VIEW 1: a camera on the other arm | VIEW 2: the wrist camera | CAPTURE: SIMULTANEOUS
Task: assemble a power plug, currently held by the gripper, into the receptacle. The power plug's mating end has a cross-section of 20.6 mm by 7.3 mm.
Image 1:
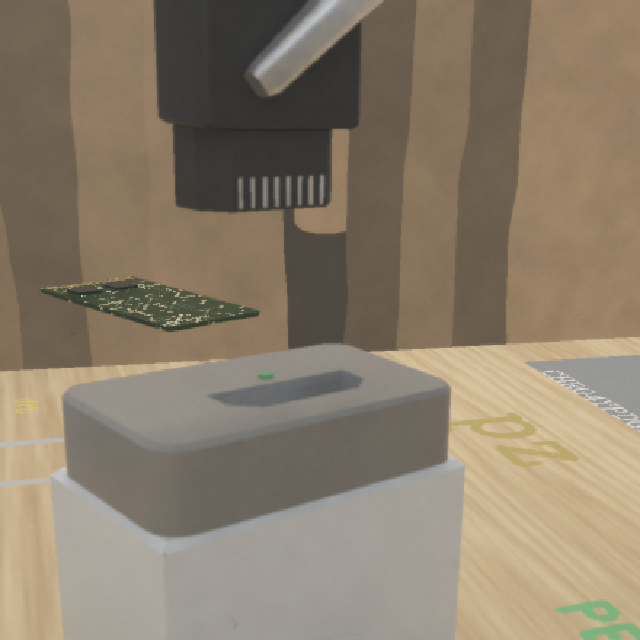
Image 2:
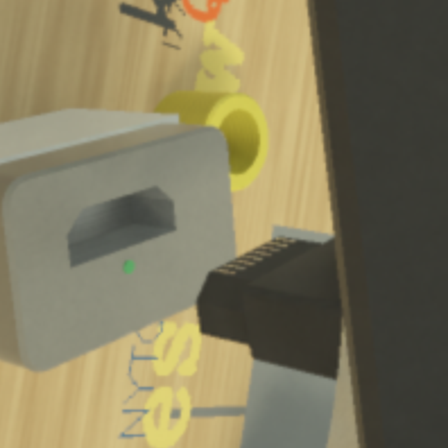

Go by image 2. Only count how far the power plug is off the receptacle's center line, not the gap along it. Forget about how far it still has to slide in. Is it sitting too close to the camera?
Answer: No
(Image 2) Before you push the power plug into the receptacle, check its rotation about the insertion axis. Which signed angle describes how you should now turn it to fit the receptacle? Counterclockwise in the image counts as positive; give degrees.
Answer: -4°
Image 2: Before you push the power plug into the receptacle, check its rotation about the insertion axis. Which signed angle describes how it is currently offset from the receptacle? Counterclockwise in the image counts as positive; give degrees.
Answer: +4°
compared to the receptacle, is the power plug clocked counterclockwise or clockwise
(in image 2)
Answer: counterclockwise
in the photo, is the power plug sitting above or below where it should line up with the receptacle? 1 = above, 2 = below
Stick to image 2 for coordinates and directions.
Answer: 2
